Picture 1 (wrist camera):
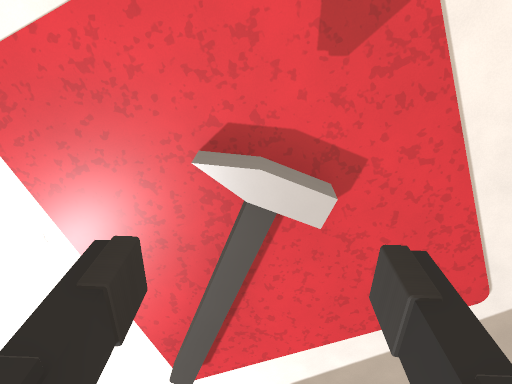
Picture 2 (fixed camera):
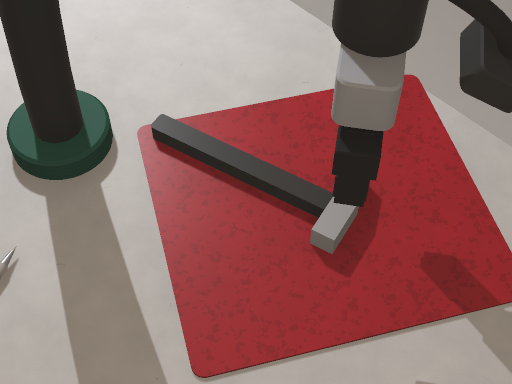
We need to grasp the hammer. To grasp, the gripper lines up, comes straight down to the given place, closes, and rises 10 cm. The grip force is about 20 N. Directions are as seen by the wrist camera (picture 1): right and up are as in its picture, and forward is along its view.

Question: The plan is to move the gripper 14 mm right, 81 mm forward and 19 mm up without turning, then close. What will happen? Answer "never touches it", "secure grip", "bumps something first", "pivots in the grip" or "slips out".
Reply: secure grip
